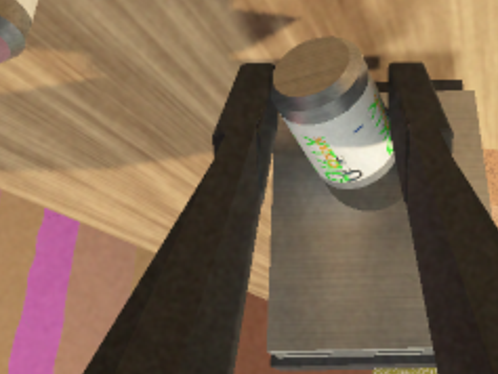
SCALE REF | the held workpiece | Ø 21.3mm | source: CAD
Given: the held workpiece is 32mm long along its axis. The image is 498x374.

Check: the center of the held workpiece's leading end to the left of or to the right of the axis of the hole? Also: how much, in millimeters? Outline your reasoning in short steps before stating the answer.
Leading end at [359, 156], hole at [368, 164]
Gap along the axis ≈ 3.8 mm
Pushed straight in, it lands at [359, 161]
Its miss has a component of 9.0 px to the left
Scale that way ≈ 4.05 px/mm
Offset = 9.0 / 4.05 = 2.2 mm
Answer: 2.2 mm left
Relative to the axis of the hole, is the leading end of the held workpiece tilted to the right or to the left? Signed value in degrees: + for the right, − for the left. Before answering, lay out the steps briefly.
Leading end at [359, 156]
30 mm back along its center line: [313, 71]
If it were straight, that would be at [360, 102]
The difference has a component of 49.0 px to the left
At about 4.9 px/mm, that's 49.0 / 4.9 = 10.0 mm
Its tail end leans asin(10.0 / 30) = 19° that way, so its leading end points to the right
Answer: +19
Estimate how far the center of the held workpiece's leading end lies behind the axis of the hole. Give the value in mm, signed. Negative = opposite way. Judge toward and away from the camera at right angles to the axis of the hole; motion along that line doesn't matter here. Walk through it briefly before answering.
Leading end at [359, 156], hole at [368, 164]
Gap along the axis ≈ 3.8 mm
Pushed straight in, it lands at [359, 161]
Its miss has a component of 2.5 px away from the viewer
Scale that way ≈ 3.84 px/mm
Offset = 2.5 / 3.84 = 0.7 mm
Answer: +0.7
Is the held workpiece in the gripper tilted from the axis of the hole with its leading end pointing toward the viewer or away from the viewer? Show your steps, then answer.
Leading end at [359, 156]
30 mm back along its center line: [313, 71]
If it were straight, that would be at [360, 102]
The difference has a component of 36.1 px away from the viewer
At about 4.37 px/mm, that's 36.1 / 4.37 = 8.3 mm
Its tail end leans asin(8.3 / 30) = 16° that way, so its leading end points toward the viewer
Answer: toward
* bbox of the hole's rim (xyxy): [321, 121, 415, 210]
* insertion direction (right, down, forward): [0.03, 0.47, 0.88]
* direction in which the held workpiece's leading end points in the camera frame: [0.34, 0.68, 0.65]
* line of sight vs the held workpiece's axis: 42°
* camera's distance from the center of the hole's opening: 15.1 cm
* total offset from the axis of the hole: 2.3 mm
